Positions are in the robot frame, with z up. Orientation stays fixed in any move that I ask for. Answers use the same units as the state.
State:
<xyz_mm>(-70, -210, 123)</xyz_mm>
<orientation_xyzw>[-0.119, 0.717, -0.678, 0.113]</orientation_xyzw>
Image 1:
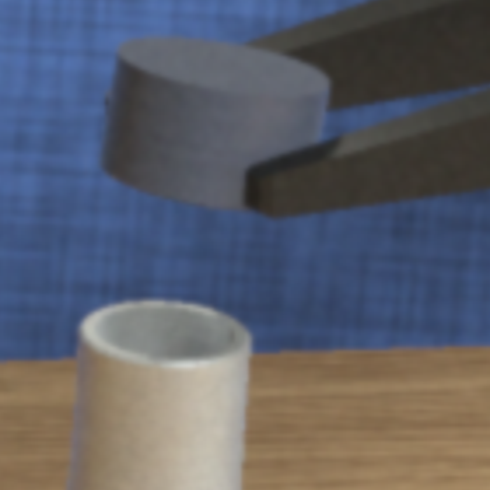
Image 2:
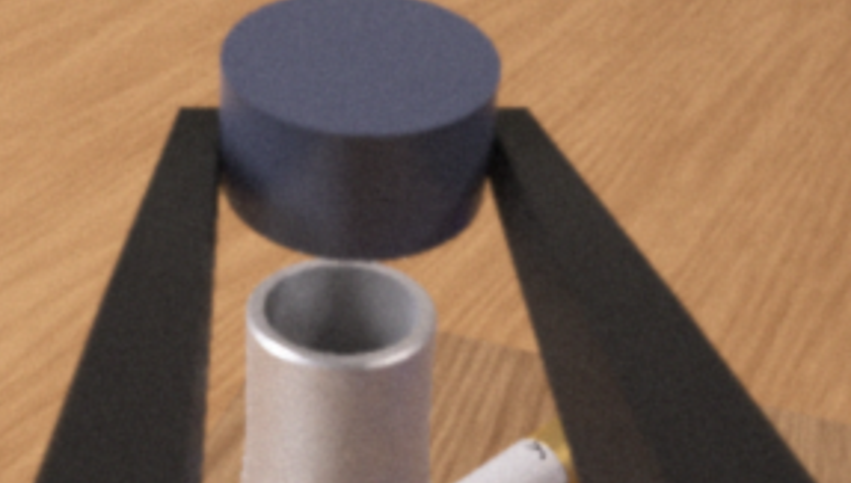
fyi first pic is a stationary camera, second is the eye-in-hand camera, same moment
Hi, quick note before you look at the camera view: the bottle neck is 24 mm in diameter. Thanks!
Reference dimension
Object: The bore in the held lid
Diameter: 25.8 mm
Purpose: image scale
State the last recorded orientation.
[-0.119, 0.717, -0.678, 0.113]

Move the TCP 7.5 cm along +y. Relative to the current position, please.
(0, 75, 0)
